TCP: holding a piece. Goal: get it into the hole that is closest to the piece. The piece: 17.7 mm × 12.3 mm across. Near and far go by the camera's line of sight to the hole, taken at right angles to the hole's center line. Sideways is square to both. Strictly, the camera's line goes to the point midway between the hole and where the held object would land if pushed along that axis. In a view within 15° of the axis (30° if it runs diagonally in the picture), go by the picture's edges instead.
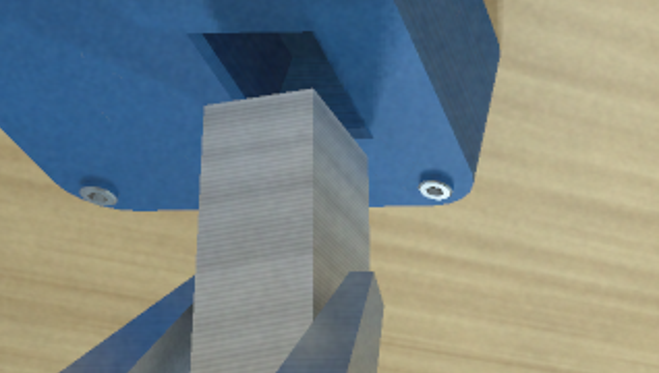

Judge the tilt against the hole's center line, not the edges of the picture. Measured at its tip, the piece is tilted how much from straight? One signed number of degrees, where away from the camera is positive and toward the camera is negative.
-3°

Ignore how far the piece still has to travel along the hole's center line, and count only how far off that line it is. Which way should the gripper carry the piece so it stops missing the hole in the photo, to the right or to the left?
It should carry it to the left.

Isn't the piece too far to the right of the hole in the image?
Yes

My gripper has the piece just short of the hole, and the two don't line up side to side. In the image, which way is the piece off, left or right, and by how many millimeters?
Right, 2.2 mm

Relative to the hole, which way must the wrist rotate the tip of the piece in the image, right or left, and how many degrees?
Right, 14 degrees

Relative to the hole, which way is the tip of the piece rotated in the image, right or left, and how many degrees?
Left, 14 degrees

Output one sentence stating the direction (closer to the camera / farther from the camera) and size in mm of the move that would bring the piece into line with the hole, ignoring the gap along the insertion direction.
Move it 1.6 mm closer to the camera.

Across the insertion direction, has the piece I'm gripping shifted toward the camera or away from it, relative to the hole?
It has shifted away from the camera.
